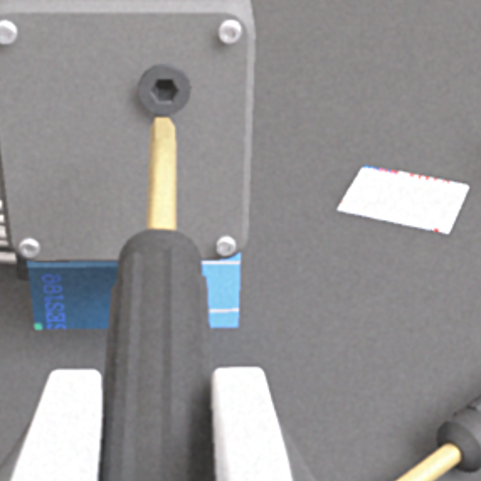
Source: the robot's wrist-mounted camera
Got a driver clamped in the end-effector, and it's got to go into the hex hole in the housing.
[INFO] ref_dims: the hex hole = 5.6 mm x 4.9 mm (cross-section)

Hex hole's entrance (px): [164, 91]
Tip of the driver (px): [162, 127]
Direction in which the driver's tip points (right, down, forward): [-0.03, -0.59, 0.80]
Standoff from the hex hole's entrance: 15.4 mm
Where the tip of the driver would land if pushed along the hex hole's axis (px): [162, 93]
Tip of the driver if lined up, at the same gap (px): [164, 125]
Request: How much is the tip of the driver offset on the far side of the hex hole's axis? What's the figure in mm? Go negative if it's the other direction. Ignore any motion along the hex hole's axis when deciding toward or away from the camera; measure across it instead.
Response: 0.5
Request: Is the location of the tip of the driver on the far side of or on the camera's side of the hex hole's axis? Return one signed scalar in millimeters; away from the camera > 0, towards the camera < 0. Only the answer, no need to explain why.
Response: 0.5
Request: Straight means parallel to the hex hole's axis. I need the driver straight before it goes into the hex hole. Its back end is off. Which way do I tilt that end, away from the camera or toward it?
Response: Away from the camera.
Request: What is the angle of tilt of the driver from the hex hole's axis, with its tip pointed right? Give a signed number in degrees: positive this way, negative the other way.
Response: 0
